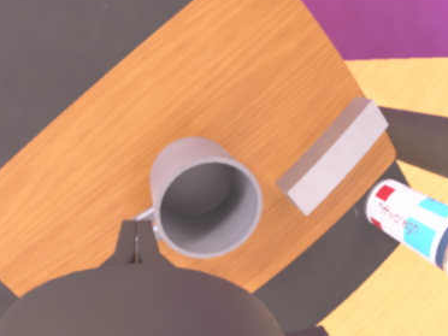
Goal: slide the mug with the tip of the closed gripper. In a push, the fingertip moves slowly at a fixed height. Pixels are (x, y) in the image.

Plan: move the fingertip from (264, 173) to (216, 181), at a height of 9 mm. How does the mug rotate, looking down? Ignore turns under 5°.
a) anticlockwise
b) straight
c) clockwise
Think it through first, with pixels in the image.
In the image, it goes mostly left.
The center of mass is at (193, 193). Projected to the push's height, it's at (188, 185).
The push's line passes through the center of mass.
Pushing left, through the center of mass, slides it with almost no turn.
Answer: b
